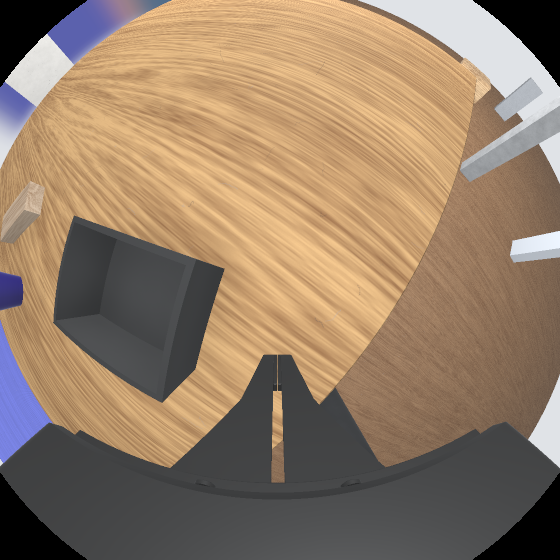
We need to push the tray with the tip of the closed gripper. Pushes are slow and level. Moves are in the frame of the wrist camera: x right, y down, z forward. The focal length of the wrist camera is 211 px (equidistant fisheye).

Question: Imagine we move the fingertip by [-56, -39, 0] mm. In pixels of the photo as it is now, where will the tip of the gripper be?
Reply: [193, 297]

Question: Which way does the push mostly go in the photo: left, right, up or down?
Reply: left

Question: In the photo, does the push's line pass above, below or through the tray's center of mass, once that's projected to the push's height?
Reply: Above it

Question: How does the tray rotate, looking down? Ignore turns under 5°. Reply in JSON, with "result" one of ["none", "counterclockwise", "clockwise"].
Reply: {"result": "counterclockwise"}

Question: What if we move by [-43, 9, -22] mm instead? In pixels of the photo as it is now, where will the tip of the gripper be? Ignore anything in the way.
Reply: [203, 380]

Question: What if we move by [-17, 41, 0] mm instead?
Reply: [253, 407]

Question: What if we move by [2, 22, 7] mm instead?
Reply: [280, 381]

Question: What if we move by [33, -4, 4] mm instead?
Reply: [326, 348]
